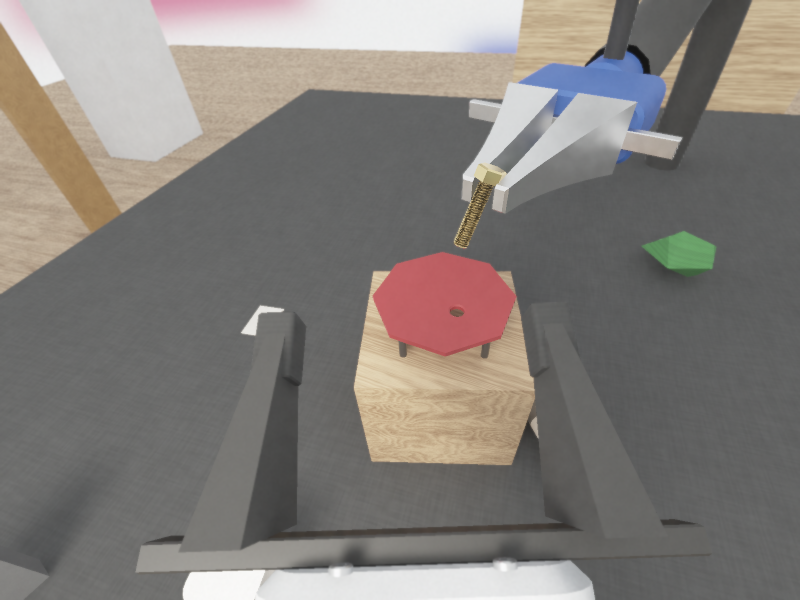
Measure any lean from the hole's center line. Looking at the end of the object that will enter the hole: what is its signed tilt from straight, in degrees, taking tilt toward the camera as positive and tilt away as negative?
13°
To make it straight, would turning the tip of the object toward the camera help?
No
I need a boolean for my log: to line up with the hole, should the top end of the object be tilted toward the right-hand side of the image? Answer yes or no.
no
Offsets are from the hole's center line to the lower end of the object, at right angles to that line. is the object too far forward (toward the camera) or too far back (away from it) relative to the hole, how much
too far forward, 1.8 mm
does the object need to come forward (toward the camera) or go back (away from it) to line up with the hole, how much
back, 1.8 mm
